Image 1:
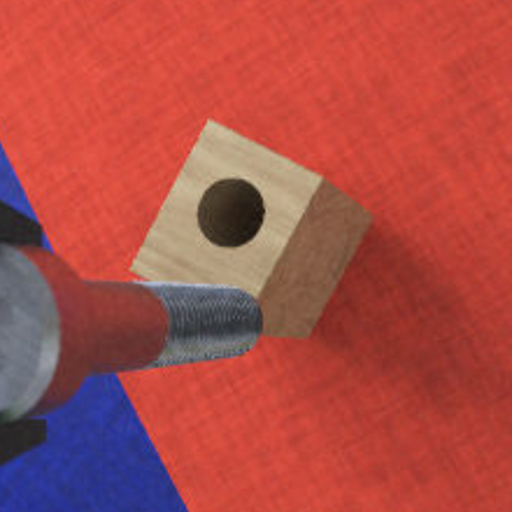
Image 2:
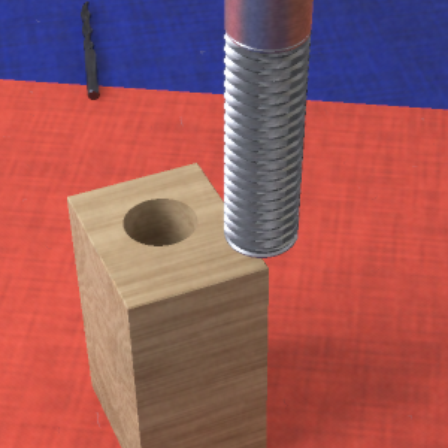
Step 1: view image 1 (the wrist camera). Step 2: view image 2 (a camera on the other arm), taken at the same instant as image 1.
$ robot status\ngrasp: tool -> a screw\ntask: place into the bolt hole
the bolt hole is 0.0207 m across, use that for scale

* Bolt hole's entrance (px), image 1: (230, 212)
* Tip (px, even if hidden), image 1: (230, 321)
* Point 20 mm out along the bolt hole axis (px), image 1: (206, 202)
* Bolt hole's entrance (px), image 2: (160, 221)
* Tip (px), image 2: (260, 234)
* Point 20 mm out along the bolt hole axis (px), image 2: (156, 163)
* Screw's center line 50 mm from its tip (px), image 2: (266, 75)
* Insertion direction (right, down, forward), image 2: [0.01, 0.70, 0.71]
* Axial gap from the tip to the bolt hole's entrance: 9.3 mm
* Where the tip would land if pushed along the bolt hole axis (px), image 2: (260, 260)
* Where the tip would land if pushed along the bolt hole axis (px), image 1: (241, 322)
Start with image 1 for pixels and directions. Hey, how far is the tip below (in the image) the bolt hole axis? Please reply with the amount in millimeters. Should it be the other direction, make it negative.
29.8
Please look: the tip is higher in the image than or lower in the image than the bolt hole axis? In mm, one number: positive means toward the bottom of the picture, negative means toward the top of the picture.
29.8
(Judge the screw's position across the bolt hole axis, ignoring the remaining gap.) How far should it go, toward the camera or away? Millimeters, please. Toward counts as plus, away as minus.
-12.0 mm
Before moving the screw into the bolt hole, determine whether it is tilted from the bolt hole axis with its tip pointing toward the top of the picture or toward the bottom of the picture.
Up
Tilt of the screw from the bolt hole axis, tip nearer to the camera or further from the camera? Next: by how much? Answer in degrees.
Nearer, 1 deg
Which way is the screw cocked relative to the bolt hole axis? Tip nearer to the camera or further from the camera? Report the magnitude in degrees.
Nearer, 1 deg
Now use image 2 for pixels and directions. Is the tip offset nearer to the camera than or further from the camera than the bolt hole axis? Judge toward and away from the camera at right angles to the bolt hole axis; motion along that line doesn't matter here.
Nearer
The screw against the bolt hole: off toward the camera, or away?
toward the camera
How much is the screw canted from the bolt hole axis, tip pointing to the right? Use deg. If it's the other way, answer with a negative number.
-1
